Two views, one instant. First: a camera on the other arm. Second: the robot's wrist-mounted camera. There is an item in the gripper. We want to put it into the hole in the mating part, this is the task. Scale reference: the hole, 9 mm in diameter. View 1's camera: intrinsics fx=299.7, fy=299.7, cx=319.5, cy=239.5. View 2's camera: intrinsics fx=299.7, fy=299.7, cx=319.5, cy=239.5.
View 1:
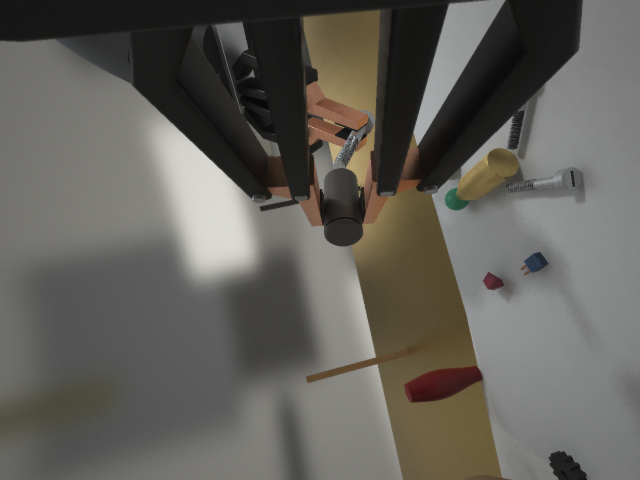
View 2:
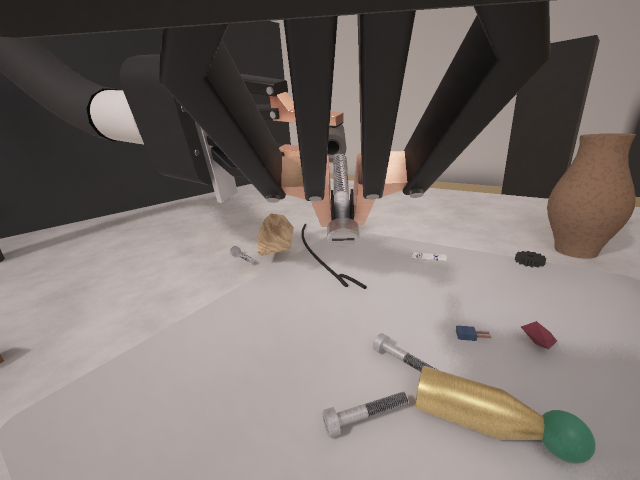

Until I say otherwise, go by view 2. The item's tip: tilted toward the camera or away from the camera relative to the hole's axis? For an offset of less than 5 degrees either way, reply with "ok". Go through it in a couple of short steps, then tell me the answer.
If it were straight, the item would be seen about 20° from end-on
It's seen about 41° from end-on
Its back end leans 41 - 20 = 21° away from the camera, so its tip points toward the camera
Answer: Toward
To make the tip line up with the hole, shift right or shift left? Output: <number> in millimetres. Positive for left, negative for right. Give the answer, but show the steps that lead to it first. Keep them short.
Tip at [340, 158], hole at [332, 148]
Gap along the axis ≈ 19.3 mm
Pushed straight in, it lands at [339, 147]
Its miss has a component of 7.2 px right
Scale that way ≈ 1.62 px/mm
Offset = 7.2 / 1.62 = 4.4 mm
Answer: 4.4
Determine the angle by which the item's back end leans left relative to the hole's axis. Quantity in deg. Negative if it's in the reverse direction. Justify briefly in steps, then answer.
Tip at [340, 158]
50 mm back along its center line: [342, 230]
If it were straight, that would be at [342, 200]
The difference has a component of 0.1 px right
At about 2.21 px/mm, that's 0.1 / 2.21 = 0.0 mm
Its back end leans asin(0.0 / 50) = 0° that way
Answer: 0
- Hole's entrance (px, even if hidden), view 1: [340, 181]
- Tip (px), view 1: [338, 166]
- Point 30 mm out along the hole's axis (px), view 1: [338, 149]
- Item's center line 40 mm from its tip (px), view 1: [358, 131]
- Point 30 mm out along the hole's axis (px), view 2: [332, 167]
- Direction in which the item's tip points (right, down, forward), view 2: [0.01, -0.83, 0.56]
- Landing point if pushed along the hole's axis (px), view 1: [339, 188]
